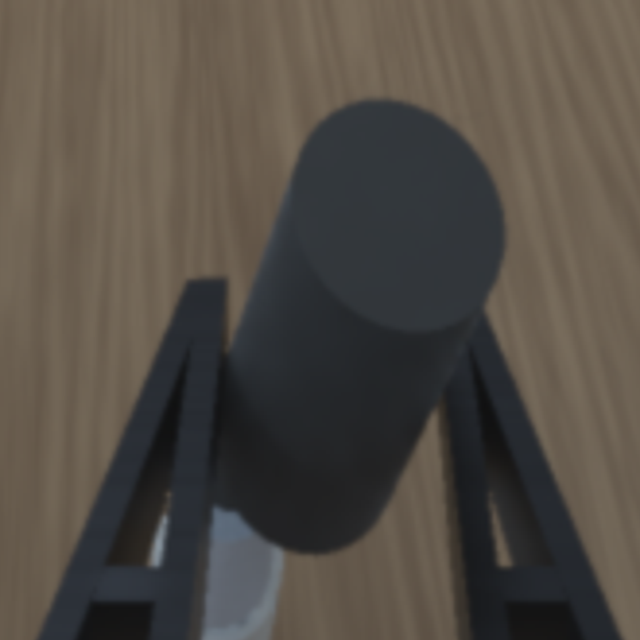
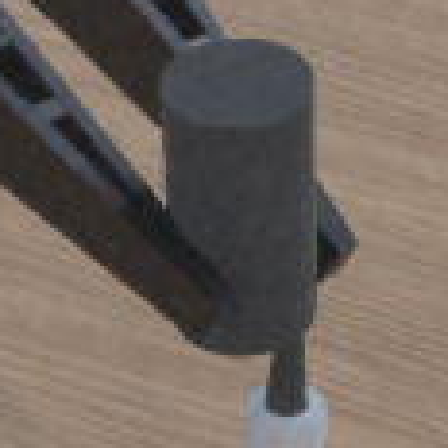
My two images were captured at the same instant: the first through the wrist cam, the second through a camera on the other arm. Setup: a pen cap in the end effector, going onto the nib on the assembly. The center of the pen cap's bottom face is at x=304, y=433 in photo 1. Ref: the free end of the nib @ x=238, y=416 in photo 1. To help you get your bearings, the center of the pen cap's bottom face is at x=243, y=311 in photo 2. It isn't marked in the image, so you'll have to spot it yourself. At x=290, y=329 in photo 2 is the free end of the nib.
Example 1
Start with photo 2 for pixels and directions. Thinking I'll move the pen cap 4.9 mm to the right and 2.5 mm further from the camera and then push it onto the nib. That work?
Not yet. Tilt the pen cap's upper end 3 degrees to the right and 7 degrees further from the camera, pivoting on its lower end. Then make that move, and guide it straight on.
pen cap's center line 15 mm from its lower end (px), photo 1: x=350, y=323
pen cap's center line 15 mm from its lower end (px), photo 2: x=240, y=197
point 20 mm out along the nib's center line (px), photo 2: x=298, y=165
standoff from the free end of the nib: 3.7 mm
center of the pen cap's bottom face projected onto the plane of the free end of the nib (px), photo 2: x=242, y=340
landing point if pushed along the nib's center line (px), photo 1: x=300, y=456
